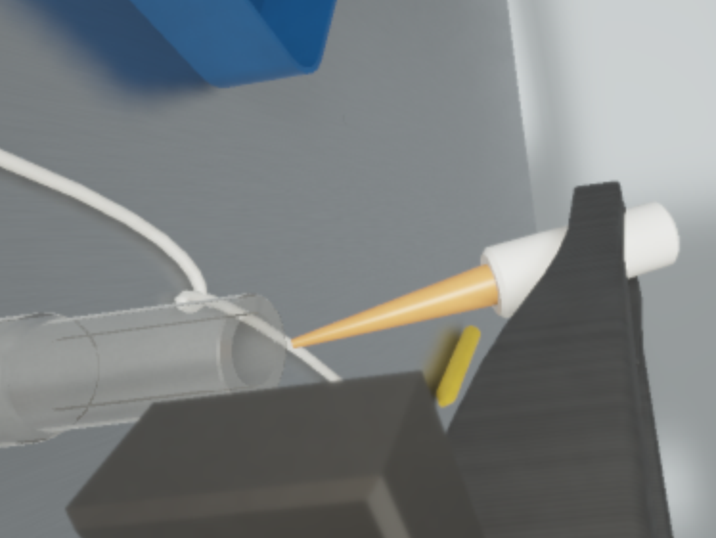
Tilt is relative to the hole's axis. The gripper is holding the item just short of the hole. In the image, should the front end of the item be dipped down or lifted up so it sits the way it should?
up
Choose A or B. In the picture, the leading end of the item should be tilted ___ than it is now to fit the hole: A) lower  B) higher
B
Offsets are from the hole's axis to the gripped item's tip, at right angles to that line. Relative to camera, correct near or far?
Near
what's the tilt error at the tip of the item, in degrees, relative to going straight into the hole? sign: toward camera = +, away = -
+28°
